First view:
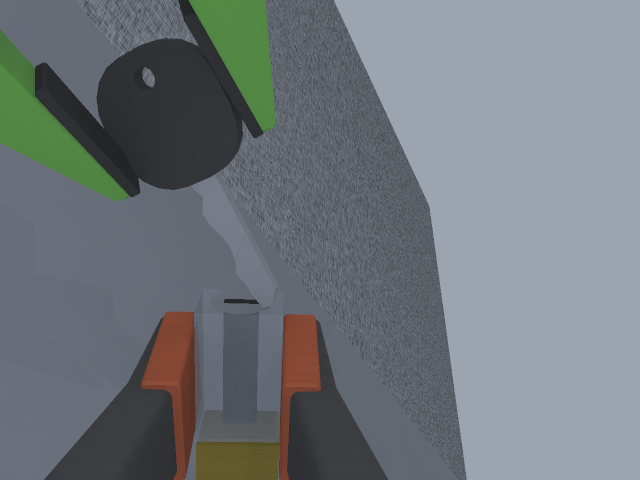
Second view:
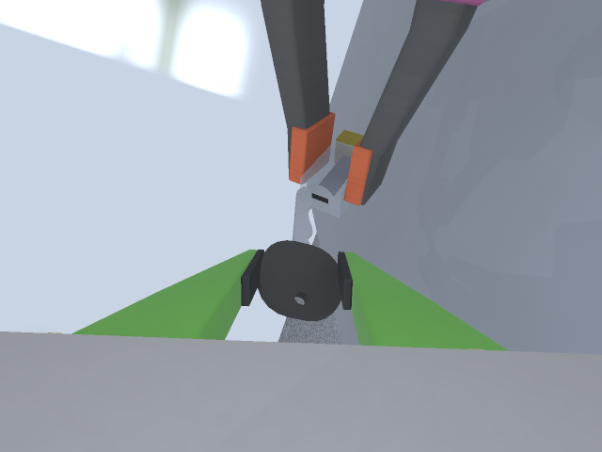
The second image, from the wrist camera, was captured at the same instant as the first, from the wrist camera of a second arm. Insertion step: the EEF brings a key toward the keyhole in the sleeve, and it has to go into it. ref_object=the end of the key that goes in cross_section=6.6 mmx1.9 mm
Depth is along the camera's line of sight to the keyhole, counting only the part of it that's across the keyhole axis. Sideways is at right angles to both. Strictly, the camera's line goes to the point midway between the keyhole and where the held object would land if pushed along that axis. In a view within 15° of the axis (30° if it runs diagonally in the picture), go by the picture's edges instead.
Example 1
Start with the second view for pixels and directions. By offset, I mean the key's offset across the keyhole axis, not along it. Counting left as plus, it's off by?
6.3 mm

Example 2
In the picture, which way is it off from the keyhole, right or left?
left

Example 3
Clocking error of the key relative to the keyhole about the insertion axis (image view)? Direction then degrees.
CW 18.5 deg

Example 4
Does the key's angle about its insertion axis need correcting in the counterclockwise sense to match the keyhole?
Yes.

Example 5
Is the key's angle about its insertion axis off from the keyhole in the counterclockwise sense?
No.

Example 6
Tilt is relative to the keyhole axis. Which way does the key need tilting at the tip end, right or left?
Right

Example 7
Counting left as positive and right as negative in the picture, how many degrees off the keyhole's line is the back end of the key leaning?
-24.4°

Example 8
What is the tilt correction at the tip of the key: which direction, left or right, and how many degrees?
Right, 24.4°

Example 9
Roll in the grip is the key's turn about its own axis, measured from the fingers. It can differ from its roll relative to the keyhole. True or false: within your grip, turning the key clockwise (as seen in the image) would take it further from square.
True
